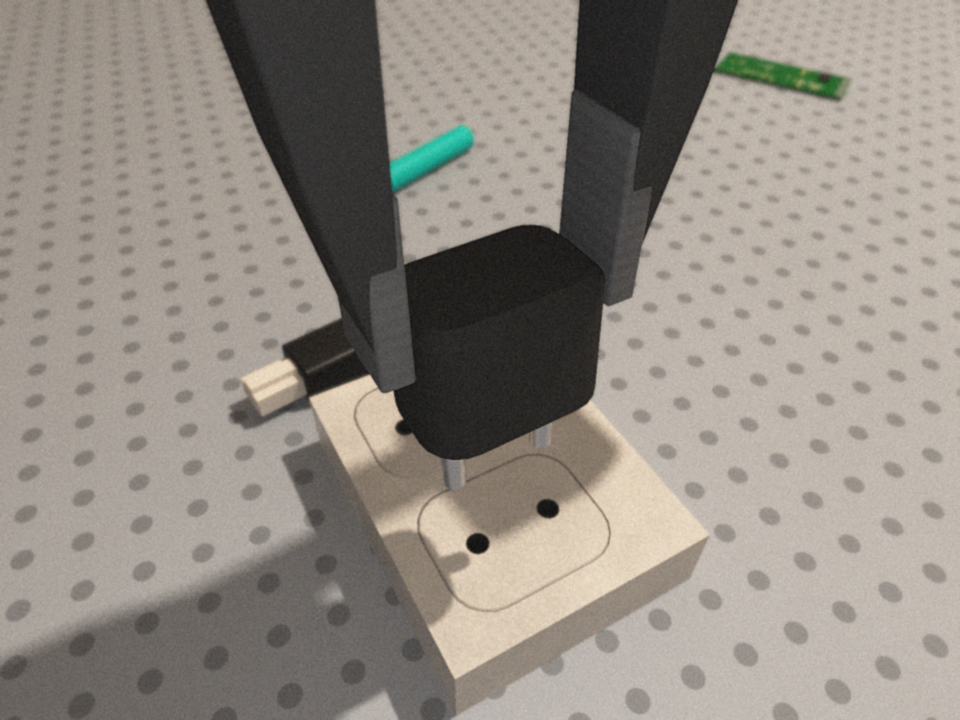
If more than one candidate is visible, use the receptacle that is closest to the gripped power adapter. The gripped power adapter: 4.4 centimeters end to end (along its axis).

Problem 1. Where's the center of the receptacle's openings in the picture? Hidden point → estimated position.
(513, 525)
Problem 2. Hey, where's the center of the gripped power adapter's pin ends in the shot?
(498, 461)
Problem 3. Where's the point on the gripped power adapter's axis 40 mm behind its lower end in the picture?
(491, 296)
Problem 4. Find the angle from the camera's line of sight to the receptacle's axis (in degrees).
32°
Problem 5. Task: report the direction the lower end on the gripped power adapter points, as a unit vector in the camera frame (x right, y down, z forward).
[0.04, 0.74, 0.68]
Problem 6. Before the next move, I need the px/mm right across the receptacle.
4.3
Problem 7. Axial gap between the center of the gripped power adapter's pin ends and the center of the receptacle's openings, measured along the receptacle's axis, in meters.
0.0326 m
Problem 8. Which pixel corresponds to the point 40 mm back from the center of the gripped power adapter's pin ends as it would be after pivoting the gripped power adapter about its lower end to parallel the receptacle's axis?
(505, 303)
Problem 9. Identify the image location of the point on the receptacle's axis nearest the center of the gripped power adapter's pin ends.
(520, 438)
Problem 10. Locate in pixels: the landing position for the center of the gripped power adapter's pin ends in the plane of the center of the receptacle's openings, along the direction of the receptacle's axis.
(494, 547)
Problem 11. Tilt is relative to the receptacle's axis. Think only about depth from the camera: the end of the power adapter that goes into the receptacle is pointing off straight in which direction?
Toward the camera
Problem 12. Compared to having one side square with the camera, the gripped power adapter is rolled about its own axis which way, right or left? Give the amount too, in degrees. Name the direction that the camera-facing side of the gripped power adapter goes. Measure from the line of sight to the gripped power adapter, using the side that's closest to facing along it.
Right, 28°
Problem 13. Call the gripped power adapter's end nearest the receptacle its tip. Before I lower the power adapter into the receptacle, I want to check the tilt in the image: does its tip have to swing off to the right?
No
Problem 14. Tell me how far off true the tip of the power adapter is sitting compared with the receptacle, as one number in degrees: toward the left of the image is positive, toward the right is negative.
-3°
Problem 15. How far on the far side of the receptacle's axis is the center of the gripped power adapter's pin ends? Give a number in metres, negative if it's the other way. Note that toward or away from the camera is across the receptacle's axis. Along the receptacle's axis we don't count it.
-0.0061
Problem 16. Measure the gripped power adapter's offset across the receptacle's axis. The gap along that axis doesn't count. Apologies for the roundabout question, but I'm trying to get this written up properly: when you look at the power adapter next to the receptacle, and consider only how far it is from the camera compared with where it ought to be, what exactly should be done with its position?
Move it farther from the camera
